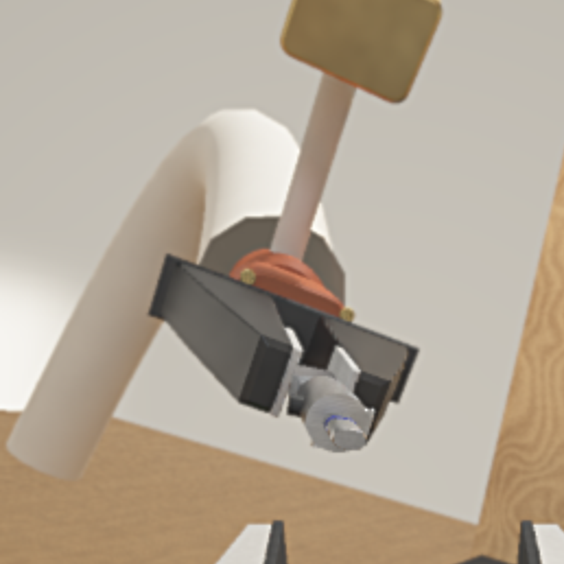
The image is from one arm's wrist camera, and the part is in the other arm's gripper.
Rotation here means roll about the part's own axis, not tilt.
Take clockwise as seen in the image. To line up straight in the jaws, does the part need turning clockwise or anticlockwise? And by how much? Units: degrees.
9 deg clockwise
